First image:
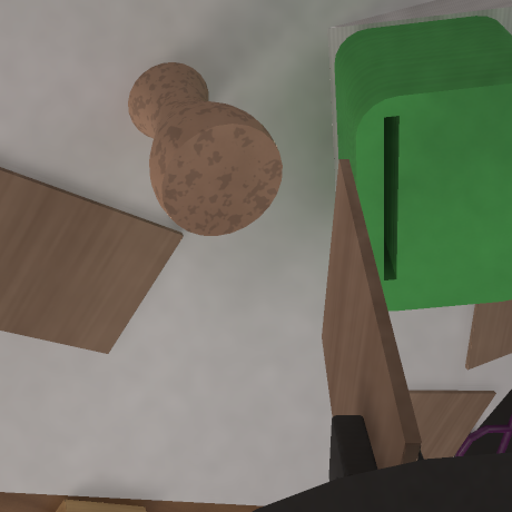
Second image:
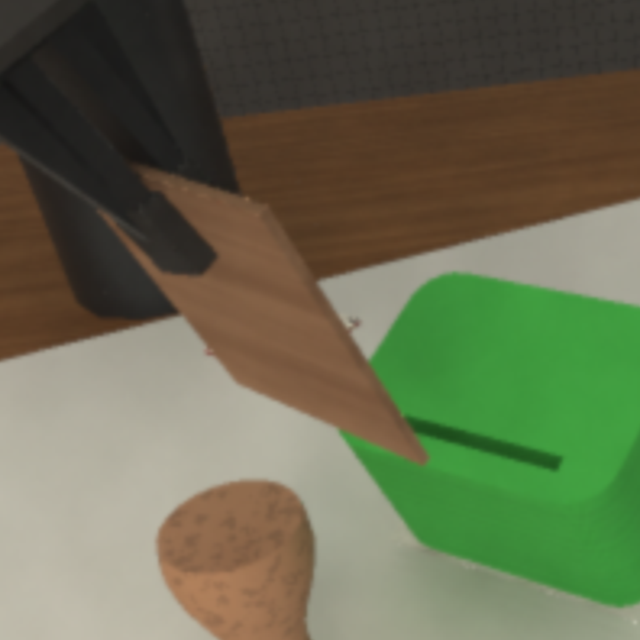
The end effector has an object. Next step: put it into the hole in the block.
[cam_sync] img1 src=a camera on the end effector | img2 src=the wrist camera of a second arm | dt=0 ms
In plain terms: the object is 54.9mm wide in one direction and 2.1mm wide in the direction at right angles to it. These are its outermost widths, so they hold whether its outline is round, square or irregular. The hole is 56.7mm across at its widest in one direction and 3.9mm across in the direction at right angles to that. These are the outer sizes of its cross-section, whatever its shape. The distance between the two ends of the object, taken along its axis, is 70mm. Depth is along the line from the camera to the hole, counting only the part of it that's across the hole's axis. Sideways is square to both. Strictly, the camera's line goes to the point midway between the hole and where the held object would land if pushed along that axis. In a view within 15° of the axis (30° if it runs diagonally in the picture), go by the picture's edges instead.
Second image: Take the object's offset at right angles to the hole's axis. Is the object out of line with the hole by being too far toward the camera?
Yes
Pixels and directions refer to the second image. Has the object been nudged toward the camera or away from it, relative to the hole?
Toward it
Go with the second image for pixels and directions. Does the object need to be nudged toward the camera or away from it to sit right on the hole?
Away from it
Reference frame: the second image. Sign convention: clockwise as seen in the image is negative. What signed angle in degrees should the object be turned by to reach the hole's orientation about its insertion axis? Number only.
7
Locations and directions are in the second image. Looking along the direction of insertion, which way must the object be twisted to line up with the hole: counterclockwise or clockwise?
counterclockwise
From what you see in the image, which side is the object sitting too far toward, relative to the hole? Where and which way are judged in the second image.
The left
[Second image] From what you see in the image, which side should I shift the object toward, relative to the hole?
The right
